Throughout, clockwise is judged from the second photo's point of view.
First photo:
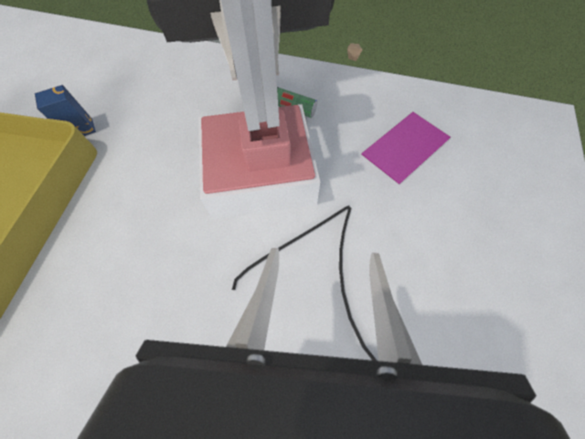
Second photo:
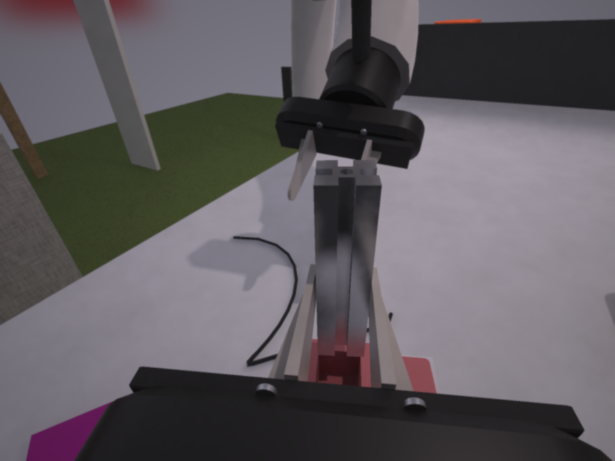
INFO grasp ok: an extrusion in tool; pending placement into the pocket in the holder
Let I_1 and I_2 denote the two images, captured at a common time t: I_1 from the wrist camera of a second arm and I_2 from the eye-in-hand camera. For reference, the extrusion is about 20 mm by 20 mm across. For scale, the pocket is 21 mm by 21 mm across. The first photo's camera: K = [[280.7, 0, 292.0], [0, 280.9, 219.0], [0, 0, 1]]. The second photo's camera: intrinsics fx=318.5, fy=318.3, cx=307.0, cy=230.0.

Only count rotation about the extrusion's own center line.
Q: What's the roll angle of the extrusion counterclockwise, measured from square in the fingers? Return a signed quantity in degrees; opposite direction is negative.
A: 2.6
